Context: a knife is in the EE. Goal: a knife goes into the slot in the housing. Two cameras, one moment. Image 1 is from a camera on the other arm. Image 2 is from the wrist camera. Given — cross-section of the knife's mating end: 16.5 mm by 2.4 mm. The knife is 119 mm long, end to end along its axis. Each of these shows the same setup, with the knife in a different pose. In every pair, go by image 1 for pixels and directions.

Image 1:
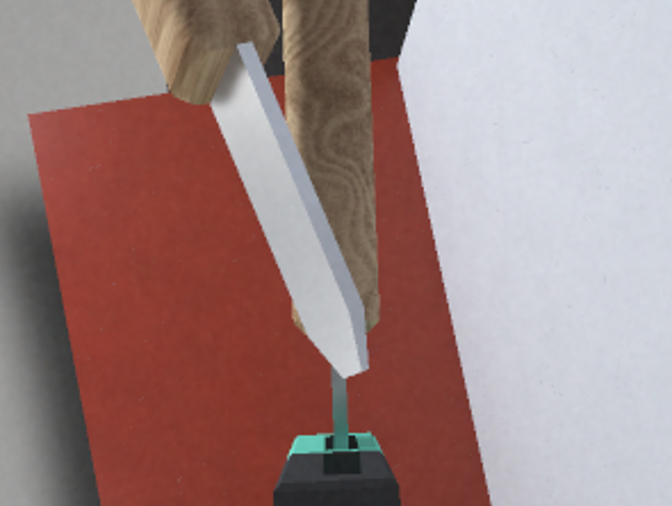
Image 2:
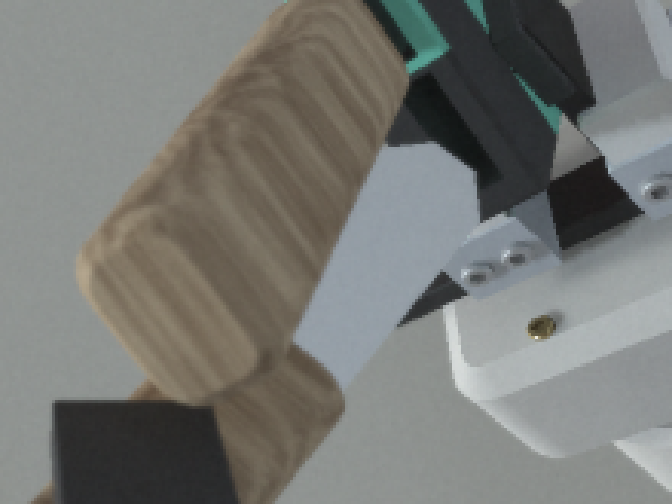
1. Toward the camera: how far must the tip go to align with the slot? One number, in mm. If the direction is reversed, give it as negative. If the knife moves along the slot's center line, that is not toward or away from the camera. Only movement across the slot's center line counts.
0
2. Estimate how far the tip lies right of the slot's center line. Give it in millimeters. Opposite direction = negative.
2
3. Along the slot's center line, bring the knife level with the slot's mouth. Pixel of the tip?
(358, 461)
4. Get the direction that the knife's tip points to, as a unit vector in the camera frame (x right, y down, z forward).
[0.39, 0.92, -0.02]

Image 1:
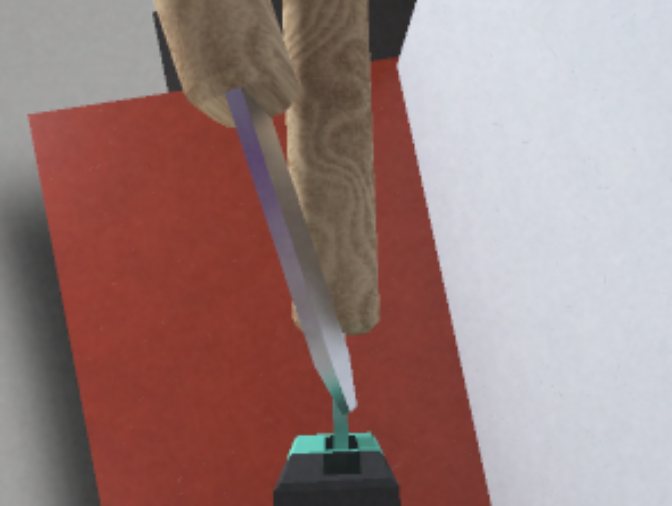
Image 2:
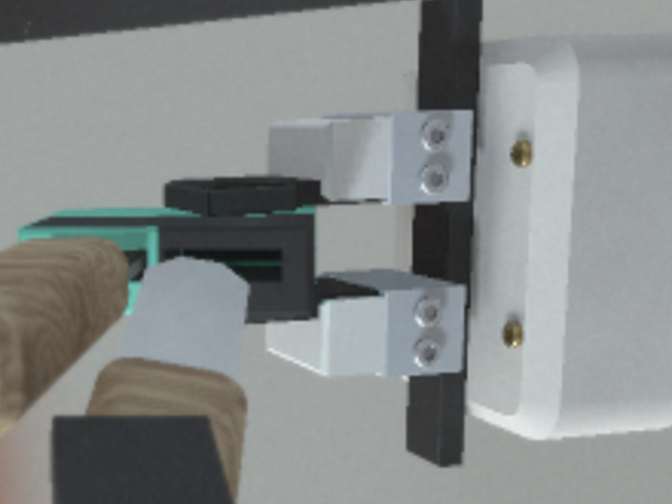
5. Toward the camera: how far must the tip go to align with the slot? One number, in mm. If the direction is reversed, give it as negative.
3
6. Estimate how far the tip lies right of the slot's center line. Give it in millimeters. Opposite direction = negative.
1
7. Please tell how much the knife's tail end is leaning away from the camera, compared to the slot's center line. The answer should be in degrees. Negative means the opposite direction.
-1
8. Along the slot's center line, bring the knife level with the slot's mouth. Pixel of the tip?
(351, 458)
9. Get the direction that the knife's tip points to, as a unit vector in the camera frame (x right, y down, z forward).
[0.31, 0.95, 0.01]
